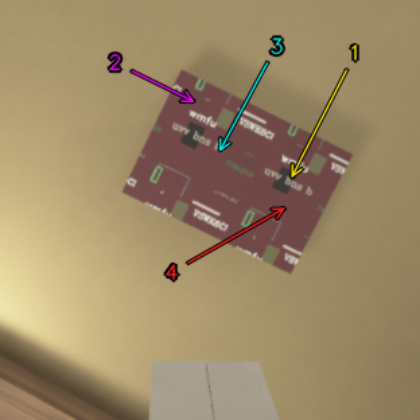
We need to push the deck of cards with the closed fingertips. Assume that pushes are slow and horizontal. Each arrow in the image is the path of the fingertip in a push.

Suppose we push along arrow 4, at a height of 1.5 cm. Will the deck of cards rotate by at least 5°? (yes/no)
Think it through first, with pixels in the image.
The push goes from (187, 262) to (283, 208).
In the image, it goes mostly right.
The center of mass is at (234, 171).
The push's line passes below the center of mass.
Pushing right, below the center of mass, turns it counterclockwise.
Answer: yes
